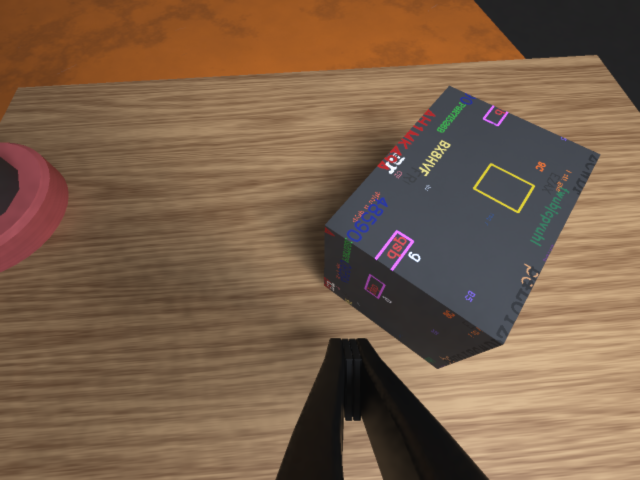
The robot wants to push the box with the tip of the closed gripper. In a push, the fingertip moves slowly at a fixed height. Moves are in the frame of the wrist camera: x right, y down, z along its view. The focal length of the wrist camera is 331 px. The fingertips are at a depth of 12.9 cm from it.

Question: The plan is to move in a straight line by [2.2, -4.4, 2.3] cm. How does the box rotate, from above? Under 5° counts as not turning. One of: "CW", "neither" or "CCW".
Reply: CW

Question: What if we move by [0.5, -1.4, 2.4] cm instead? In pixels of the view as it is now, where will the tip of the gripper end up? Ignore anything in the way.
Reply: [354, 314]

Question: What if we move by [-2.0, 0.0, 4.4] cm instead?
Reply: [302, 332]

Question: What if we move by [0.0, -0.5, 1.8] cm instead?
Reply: [344, 337]

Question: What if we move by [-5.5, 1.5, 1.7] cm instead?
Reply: [220, 384]

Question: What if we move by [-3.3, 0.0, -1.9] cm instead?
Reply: [254, 385]

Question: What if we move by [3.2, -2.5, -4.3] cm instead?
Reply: [487, 330]

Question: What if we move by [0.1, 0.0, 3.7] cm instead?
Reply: [344, 336]
